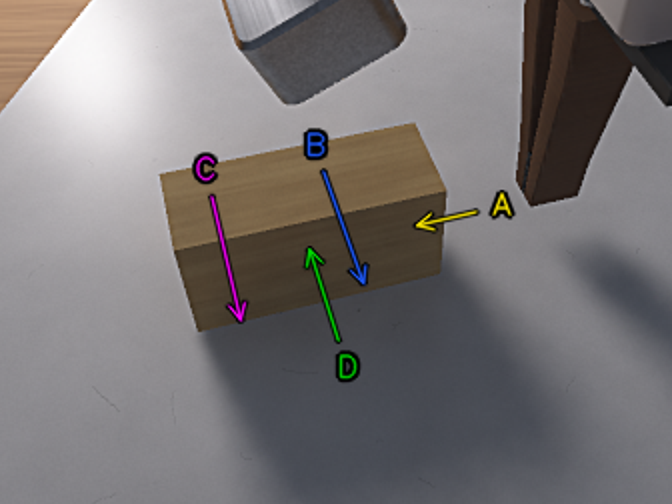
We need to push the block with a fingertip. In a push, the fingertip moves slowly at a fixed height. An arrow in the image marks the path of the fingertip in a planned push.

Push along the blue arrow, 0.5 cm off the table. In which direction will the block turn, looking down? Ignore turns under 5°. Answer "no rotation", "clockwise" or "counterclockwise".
clockwise
